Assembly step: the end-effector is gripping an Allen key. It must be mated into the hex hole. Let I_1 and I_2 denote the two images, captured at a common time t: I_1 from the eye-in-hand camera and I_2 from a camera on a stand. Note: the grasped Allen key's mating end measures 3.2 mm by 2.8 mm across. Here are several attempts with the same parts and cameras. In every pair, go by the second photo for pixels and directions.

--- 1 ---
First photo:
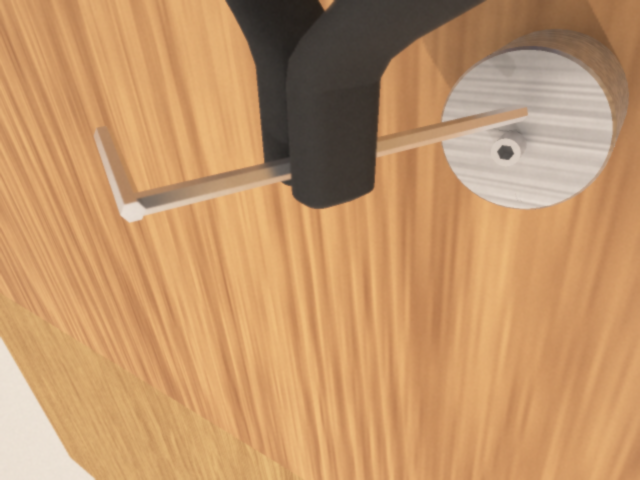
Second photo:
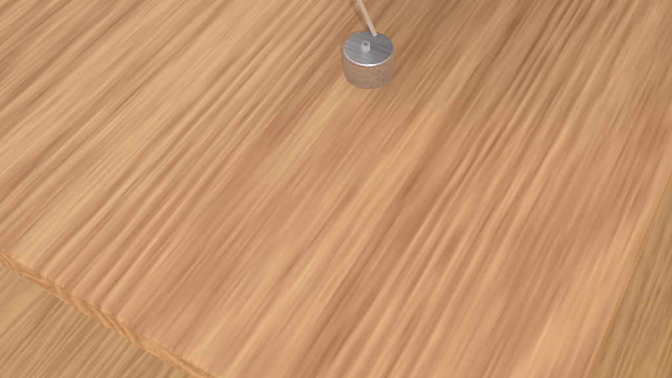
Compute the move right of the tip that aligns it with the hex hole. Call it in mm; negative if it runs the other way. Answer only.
-6.6
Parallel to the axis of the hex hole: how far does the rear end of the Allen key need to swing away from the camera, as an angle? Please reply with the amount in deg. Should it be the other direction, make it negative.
-16
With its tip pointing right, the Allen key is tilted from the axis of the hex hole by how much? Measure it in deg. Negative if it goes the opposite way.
+23
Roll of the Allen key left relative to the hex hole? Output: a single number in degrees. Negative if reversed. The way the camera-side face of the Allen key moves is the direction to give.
+8
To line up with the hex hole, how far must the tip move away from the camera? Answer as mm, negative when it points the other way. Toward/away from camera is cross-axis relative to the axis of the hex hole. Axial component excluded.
-6.7
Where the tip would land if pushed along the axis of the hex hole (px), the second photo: [375, 37]

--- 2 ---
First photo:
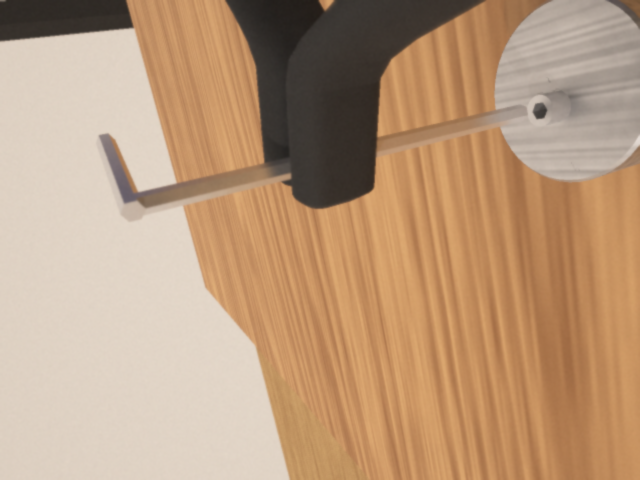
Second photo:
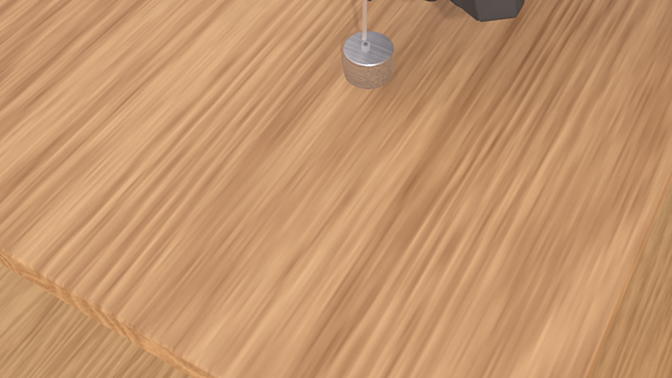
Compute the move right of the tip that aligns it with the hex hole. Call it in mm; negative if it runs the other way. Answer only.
+0.9
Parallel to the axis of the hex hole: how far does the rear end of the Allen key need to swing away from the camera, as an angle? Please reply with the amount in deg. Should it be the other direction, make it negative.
+1
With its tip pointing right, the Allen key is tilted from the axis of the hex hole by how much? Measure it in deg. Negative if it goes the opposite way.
-1
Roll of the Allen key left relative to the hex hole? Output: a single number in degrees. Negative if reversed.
+23
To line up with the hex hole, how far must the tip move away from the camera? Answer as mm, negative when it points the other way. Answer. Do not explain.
-1.0
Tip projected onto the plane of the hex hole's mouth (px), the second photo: [364, 42]

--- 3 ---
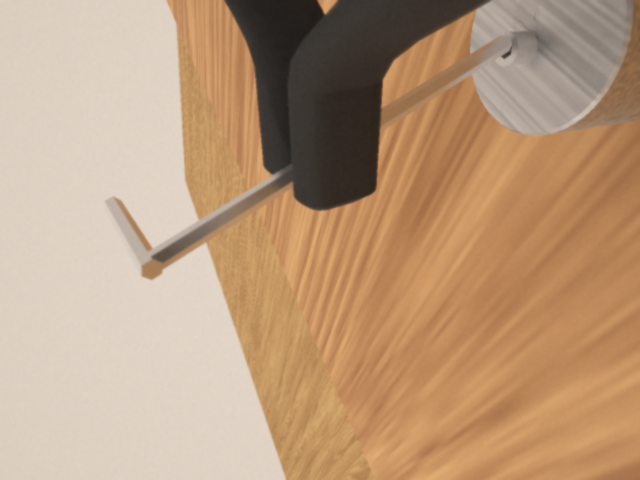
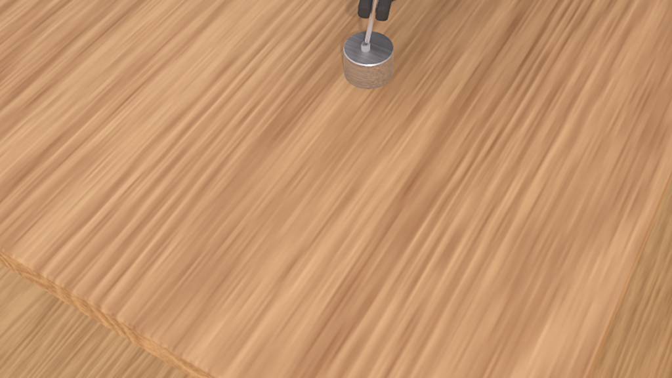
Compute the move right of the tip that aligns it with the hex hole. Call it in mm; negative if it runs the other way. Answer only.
-0.9
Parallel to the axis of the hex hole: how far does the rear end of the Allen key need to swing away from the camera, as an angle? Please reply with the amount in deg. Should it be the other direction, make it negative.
+21
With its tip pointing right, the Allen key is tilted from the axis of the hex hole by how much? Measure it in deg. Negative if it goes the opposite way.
-5
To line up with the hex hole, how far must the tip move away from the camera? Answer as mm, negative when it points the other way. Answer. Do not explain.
-1.2
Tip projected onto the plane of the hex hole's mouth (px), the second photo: [367, 42]
